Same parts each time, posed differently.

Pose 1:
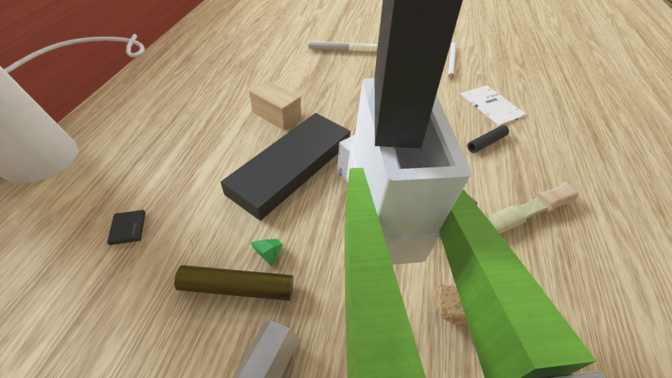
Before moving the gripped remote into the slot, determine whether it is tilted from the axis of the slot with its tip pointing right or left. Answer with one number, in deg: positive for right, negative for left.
3

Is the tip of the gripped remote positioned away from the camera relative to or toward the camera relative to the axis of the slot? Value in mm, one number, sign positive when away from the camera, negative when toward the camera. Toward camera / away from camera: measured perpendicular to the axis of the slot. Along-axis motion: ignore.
4.3

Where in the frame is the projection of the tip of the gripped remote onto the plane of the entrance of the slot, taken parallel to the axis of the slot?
[395, 111]

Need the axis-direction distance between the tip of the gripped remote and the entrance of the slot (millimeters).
0.8 mm

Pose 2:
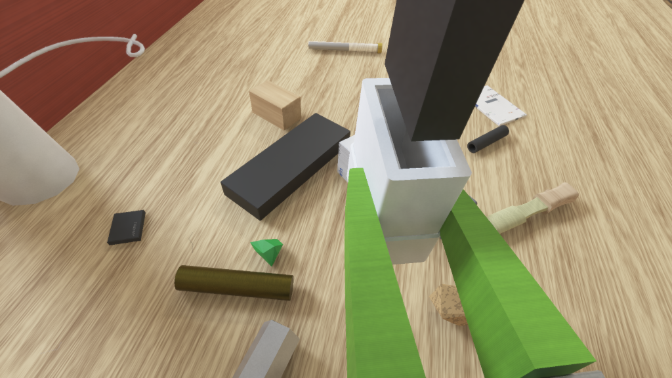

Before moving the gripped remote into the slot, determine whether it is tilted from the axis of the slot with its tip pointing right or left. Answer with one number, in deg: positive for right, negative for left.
0

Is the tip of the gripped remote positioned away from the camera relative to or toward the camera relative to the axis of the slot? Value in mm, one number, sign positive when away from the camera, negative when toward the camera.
0.0

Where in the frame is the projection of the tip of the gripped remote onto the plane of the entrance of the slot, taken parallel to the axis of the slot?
[411, 121]

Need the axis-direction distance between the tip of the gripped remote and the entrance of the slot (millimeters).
11.2 mm

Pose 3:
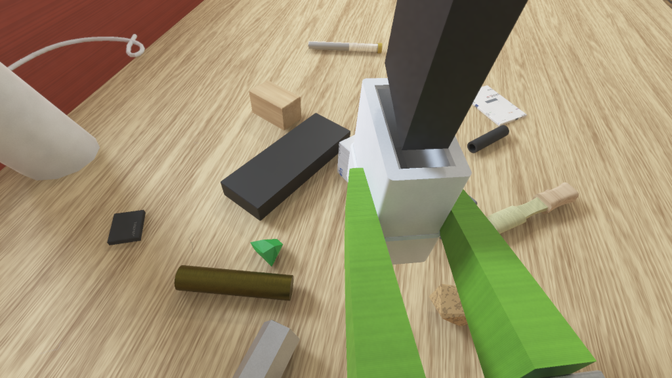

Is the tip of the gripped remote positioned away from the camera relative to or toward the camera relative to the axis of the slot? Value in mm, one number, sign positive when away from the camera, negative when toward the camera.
2.9

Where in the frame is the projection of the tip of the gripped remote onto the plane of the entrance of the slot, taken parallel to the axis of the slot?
[409, 116]

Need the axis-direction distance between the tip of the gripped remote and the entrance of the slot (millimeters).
6.7 mm

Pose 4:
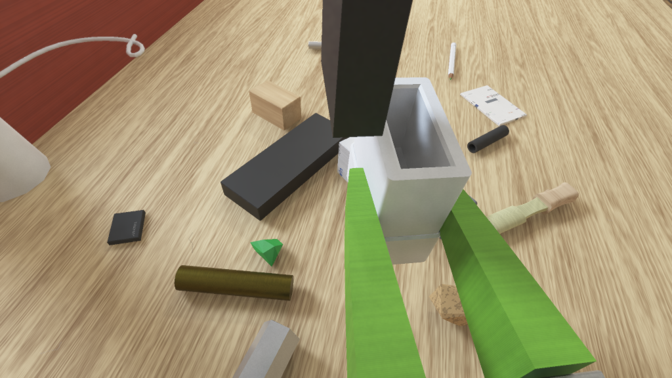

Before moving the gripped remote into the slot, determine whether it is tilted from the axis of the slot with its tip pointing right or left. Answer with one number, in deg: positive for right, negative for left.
0

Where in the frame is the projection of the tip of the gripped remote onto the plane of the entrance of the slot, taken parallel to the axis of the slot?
[346, 117]

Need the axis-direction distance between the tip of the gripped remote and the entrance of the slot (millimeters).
10.2 mm

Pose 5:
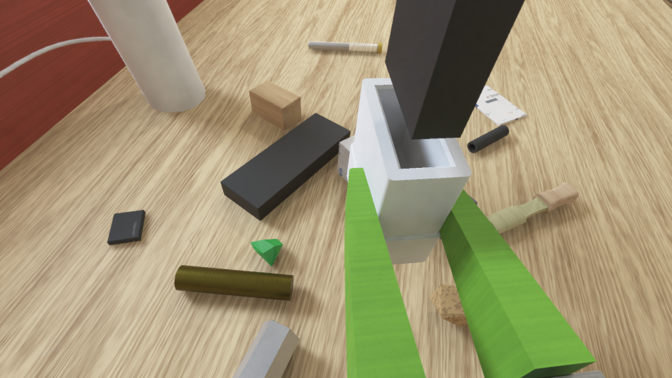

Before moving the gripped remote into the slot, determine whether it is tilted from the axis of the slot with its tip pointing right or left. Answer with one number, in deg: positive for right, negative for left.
0

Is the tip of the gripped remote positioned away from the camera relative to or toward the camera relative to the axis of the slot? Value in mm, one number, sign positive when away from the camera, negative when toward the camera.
0.0

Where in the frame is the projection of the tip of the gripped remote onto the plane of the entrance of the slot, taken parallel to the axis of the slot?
[411, 121]

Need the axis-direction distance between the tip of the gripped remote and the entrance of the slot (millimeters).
12.0 mm

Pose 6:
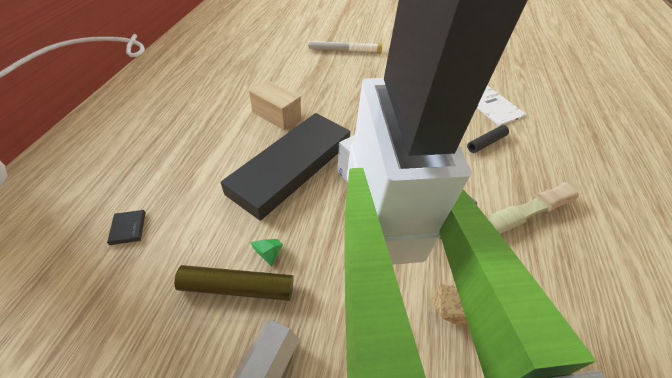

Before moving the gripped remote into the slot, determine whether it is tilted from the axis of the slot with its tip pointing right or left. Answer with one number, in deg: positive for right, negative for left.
0

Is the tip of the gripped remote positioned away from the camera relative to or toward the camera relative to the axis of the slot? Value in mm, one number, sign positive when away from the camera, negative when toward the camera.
0.4

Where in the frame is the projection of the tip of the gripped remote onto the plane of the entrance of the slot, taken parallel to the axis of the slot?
[413, 121]

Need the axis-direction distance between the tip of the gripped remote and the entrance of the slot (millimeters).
4.0 mm

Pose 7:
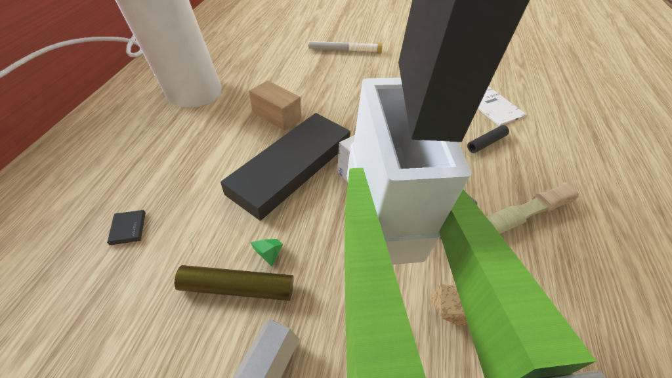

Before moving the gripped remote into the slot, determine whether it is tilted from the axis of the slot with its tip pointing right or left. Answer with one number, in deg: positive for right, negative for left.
0

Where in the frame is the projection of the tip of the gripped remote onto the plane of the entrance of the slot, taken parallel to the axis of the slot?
[418, 123]

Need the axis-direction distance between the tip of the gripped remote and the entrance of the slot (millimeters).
12.0 mm
